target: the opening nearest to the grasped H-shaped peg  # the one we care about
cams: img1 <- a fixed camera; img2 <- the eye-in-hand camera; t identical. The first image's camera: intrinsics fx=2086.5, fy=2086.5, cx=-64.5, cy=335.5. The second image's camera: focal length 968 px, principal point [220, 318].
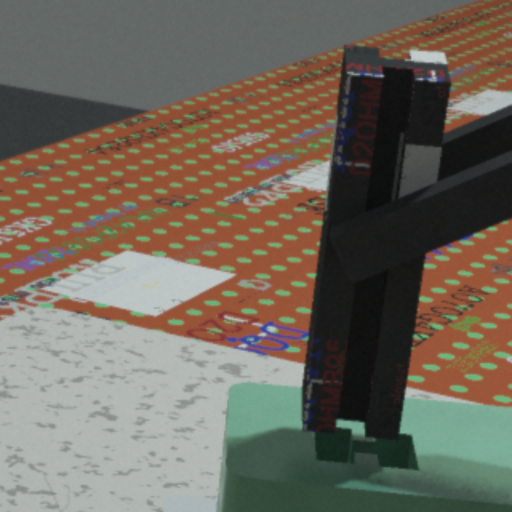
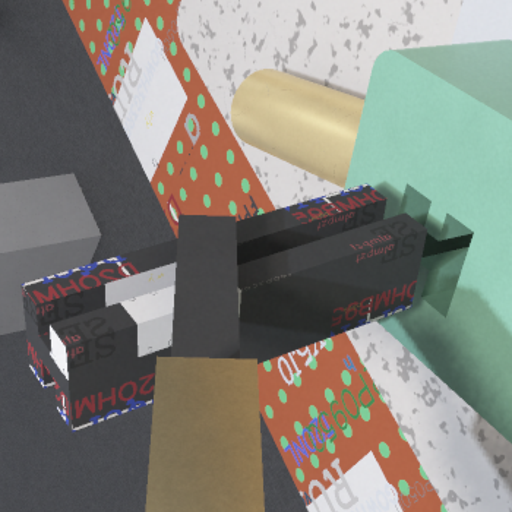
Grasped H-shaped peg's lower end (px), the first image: [348, 414]
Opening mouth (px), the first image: [365, 447]
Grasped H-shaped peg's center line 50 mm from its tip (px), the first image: [377, 203]
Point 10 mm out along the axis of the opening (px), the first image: [370, 404]
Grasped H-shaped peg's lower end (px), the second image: [389, 245]
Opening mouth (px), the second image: [426, 250]
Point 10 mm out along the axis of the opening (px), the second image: [391, 258]
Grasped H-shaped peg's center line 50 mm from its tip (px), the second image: [191, 310]
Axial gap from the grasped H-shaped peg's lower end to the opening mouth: 7.2 mm
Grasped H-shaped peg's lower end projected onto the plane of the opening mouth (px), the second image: [413, 240]
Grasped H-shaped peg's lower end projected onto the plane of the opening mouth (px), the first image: [345, 444]
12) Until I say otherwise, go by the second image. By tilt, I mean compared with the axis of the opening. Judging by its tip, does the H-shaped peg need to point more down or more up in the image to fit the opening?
down
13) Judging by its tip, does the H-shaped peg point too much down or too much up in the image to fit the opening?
up
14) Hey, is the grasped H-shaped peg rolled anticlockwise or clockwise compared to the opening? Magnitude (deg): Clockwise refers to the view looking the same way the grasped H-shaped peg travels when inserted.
0°
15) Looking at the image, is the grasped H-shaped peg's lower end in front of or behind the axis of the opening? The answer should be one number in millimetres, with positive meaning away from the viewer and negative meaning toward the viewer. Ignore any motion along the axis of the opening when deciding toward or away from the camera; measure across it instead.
3.3
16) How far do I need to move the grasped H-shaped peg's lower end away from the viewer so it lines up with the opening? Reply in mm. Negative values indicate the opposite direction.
-3.3
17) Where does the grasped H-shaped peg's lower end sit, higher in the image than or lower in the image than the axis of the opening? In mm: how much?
Higher, 2.9 mm
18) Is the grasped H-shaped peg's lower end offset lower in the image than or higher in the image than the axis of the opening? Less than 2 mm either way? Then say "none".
Higher
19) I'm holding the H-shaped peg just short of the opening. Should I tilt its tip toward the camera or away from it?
Away from the camera.
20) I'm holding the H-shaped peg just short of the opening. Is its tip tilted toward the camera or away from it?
Toward the camera.
